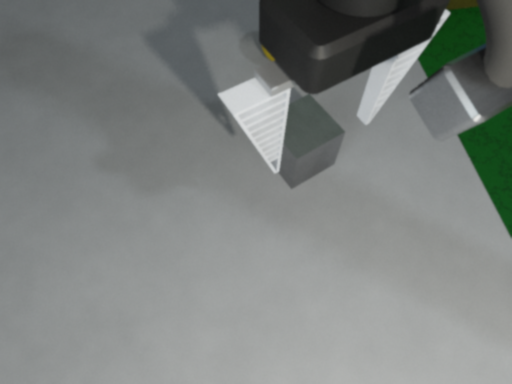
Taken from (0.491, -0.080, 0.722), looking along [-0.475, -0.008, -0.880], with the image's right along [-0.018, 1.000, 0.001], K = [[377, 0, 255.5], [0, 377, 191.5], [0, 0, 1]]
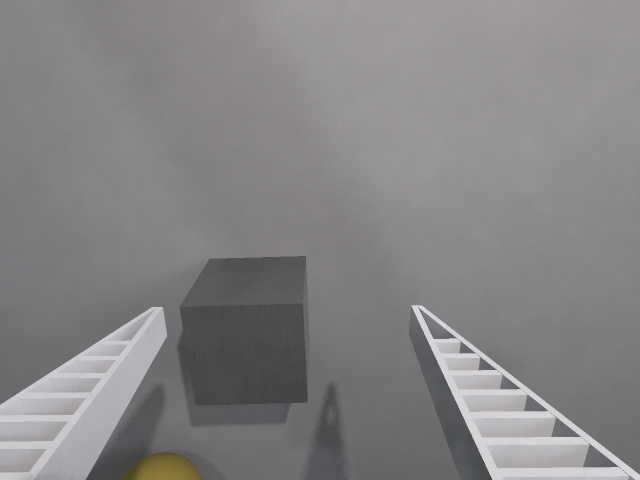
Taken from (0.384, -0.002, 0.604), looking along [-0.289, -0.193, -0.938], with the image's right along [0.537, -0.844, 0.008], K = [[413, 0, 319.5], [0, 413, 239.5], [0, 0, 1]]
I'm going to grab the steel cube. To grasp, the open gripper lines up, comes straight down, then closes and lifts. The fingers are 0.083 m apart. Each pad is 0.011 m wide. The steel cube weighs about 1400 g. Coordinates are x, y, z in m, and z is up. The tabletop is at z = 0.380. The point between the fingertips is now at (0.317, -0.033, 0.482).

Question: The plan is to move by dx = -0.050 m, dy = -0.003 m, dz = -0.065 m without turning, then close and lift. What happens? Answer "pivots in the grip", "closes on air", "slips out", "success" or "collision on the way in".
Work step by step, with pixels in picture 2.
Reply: Open fingertips: (172, 328) and (331, 327)
Their height above the table: 0.037 m
Way in: clear.
The fingers overlap it by 0.020 m from their tips.
Width at the pads: 0.056 m
Once gripped, the pads press on it head-on.
Weight: about 1400 g
Center of mass: (254, 325), 0.004 m horizontally from the middle of where it's gripped
The pads can hold that.
Answer: success

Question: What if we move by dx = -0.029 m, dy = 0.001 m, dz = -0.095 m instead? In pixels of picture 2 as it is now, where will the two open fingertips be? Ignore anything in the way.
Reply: (198, 268) and (343, 268)

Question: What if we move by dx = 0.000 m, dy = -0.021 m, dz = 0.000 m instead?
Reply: (220, 349) and (458, 347)
